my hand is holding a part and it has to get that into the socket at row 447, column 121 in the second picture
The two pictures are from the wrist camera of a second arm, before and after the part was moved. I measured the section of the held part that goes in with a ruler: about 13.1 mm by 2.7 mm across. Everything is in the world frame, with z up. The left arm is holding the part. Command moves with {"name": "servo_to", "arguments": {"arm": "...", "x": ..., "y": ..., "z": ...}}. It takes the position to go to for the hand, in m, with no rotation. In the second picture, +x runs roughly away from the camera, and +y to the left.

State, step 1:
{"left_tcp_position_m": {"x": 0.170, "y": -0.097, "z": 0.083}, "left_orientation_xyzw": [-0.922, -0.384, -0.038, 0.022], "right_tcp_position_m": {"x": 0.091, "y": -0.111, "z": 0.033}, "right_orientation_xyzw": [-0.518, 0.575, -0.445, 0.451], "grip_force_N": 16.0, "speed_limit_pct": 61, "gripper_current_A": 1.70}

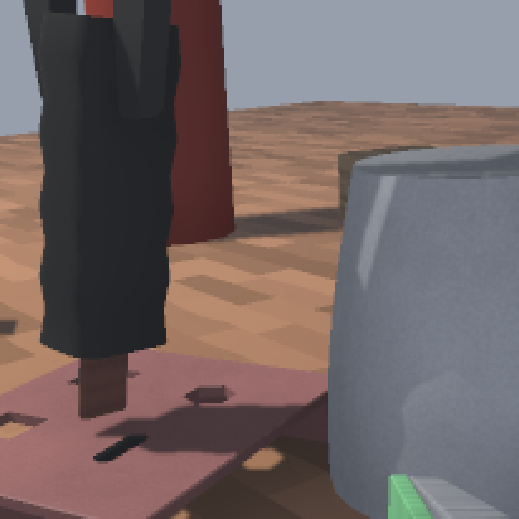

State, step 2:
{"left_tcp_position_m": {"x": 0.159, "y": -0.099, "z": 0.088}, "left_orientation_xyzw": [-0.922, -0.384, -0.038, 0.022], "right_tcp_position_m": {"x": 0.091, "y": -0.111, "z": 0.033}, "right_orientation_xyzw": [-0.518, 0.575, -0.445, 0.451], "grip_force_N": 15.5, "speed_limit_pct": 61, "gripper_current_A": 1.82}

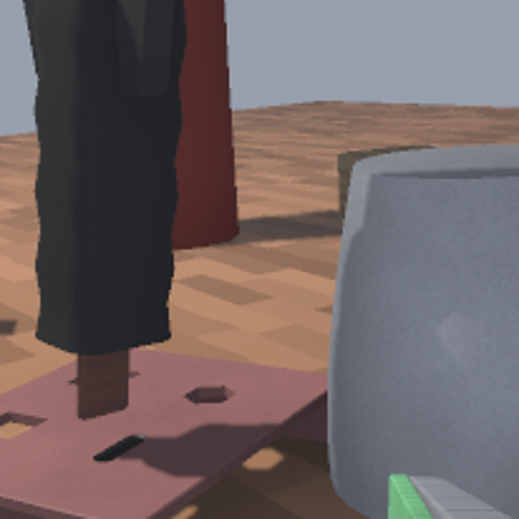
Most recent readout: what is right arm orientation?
[-0.518, 0.575, -0.445, 0.451]
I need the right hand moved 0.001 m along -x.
{"name": "servo_to", "arguments": {"arm": "right", "x": 0.090, "y": -0.111, "z": 0.033}}
